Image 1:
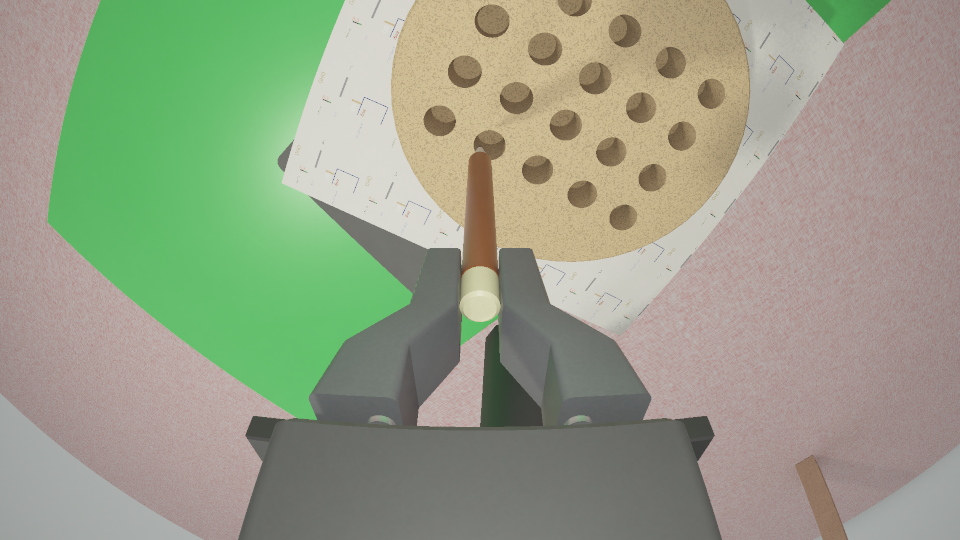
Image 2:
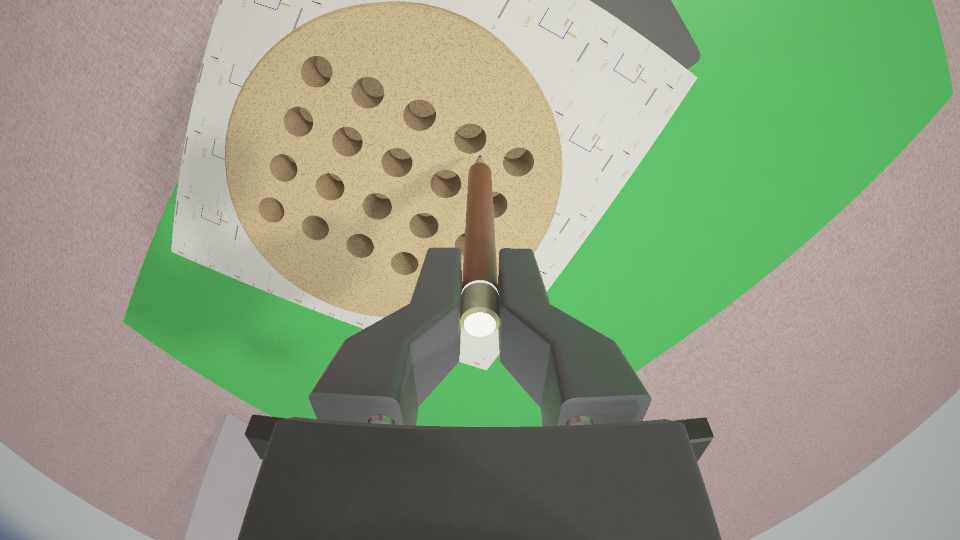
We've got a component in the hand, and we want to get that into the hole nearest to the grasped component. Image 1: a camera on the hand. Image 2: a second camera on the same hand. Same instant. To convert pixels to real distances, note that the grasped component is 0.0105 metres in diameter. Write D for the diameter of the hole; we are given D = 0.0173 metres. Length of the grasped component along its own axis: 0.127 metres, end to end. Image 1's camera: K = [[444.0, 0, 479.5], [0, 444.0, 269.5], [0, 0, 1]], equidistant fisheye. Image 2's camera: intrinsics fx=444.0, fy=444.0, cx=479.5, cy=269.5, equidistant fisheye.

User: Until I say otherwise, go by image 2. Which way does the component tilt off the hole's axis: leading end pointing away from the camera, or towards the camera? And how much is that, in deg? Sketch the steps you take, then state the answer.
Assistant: Leading end at [479, 156]
50 mm back along its center line: [479, 197]
If it were straight, that would be at [485, 198]
The difference has a component of 1.1 px towards the camera
At about 2.2 px/mm, that's 1.1 / 2.2 = 0.5 mm
Its back end leans asin(0.5 / 50) = 1° that way, so its leading end points away from the camera
=> Away, 1 degree
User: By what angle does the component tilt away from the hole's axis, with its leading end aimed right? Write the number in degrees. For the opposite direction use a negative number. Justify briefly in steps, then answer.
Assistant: Leading end at [479, 156]
50 mm back along its center line: [479, 197]
If it were straight, that would be at [485, 198]
The difference has a component of 5.7 px left
At about 2.46 px/mm, that's 5.7 / 2.46 = 2.3 mm
Its back end leans asin(2.3 / 50) = 3° that way, so its leading end points right
=> +3
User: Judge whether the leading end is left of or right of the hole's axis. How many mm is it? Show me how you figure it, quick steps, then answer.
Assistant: Leading end at [479, 156], hole at [470, 138]
Gap along the axis ≈ 15.0 mm
Pushed straight in, it lands at [478, 146]
Its miss has a component of 7.3 px right
Scale that way ≈ 1.87 px/mm
Offset = 7.3 / 1.87 = 3.9 mm
=> Right, 3.9 mm
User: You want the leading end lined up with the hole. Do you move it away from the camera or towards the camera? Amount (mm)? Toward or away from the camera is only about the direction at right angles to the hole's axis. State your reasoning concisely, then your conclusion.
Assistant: Image 2: leading end at [479, 156], hole at [470, 138]
Image 1: leading end at [479, 146], hole at [489, 145]
Let g be the gap along the axis, d the offset away from image 2's camera, and s the offset to the right in image 2
s ≈ 3.9 mm
In image 2 it looks 9.3 mm out along the axis: 0.31 g + 0.95 d - 0.03 s = 9.3
In image 1 it looks 0.8 mm out along the axis: 0.32 g - 0.93 d + 0.18 s = 0.8
Solving: g = 14.9 mm, d = 5.0 mm
=> Towards, 5.0 mm
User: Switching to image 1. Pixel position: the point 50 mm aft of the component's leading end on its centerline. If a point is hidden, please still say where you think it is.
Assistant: [479, 185]
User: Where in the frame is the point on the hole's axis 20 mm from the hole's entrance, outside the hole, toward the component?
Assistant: [488, 157]
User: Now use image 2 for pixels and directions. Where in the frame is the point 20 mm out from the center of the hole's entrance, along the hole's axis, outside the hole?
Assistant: [471, 151]
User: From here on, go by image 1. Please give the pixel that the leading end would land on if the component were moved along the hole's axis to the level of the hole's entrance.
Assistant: [481, 137]
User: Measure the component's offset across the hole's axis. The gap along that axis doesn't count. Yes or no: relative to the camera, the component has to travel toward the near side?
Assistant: No
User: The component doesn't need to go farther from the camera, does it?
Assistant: Yes, it does.
